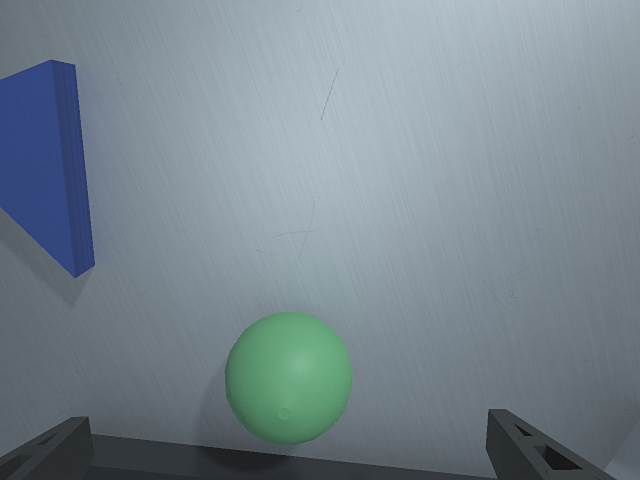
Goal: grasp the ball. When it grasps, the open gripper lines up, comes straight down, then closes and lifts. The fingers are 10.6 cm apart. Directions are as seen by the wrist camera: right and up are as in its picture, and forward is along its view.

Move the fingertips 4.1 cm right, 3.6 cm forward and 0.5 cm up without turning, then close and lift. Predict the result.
A finger hits the ball on the way in.

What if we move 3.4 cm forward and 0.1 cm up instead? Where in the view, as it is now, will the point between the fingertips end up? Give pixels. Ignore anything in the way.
(295, 390)

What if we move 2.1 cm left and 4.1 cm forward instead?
(237, 386)

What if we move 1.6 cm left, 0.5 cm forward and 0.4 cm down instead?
(233, 439)
